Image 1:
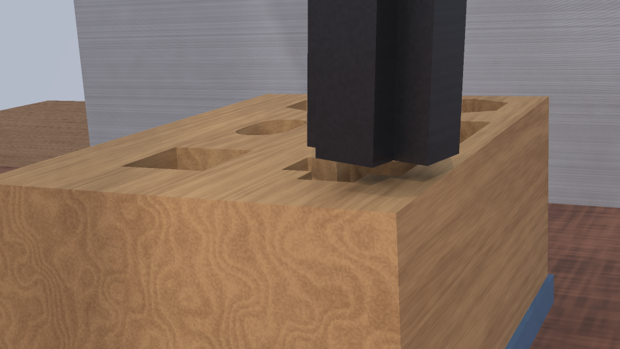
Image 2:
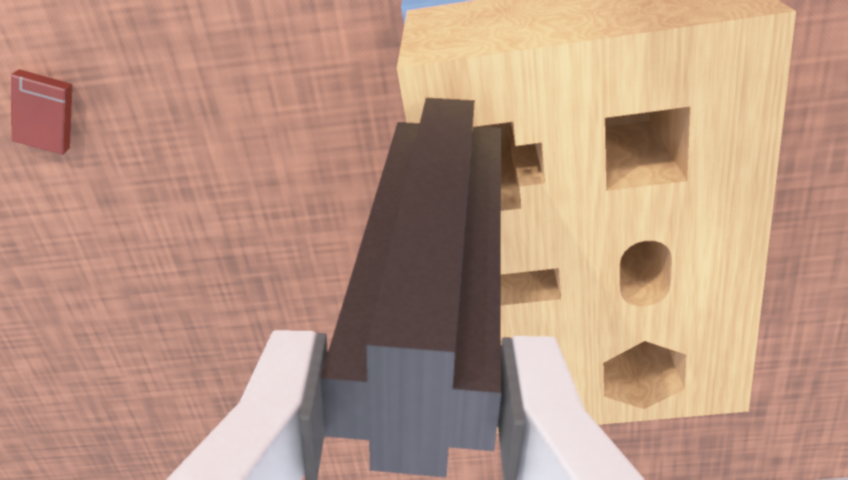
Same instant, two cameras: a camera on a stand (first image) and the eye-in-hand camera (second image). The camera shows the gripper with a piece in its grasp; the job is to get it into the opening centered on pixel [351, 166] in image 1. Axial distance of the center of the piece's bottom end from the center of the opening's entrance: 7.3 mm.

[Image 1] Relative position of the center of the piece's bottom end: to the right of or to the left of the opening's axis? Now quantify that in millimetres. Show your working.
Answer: Leading end at [381, 149], opening at [351, 166]
Gap along the axis ≈ 7.3 mm
Pushed straight in, it lands at [383, 181]
Its miss has a component of 31.0 px to the right
Scale that way ≈ 4.23 px/mm
Offset = 31.0 / 4.23 = 7.3 mm
Answer: right, 7.3 mm
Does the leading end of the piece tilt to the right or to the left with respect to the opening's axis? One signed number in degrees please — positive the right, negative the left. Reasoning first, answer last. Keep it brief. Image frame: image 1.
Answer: Leading end at [381, 149]
30 mm back along its center line: [385, 14]
If it were straight, that would be at [376, 14]
The difference has a component of 8.6 px to the right
At about 4.63 px/mm, that's 8.6 / 4.63 = 1.9 mm
Its rear end leans asin(1.9 / 30) = 4° that way, so its leading end points to the left
Answer: -4
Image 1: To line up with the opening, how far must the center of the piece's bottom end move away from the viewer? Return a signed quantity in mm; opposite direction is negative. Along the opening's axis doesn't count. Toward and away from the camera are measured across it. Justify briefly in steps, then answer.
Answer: Image 1: leading end at [381, 149], opening at [351, 166]
Image 2: leading end at [447, 146], opening at [494, 169]
Let g be the gap along the axis, d the offset away from image 1's camera, and s the offset to the right in image 1
s ≈ 7.3 mm
In image 1 it looks 3.3 mm out along the axis: 0.98 g + 0.22 d = 3.3
In image 2 it looks -8.8 mm out along the axis: 0.45 g + 0.83 d + 0.33 s = -8.8
Solving: g = 7.3 mm, d = -17.5 mm
Answer: 17.5
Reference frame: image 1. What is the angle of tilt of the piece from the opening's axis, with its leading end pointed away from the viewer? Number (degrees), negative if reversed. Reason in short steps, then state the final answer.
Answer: If it were straight, the piece would be seen about 79° from end-on
It's seen about 77° from end-on
Its rear end leans 79 - 77 = 2° toward the viewer, so its leading end points away from the viewer
Answer: 2
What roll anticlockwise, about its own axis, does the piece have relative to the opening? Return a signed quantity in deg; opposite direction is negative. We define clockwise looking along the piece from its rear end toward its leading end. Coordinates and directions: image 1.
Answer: -10
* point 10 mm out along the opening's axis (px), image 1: [349, 126]
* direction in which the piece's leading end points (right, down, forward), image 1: [-0.01, 0.97, 0.25]
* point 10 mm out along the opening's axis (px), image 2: [496, 183]
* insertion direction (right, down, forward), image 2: [0.03, -0.53, 0.85]
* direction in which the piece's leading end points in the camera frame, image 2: [0.09, -0.54, 0.84]
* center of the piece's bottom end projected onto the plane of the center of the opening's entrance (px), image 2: [447, 137]
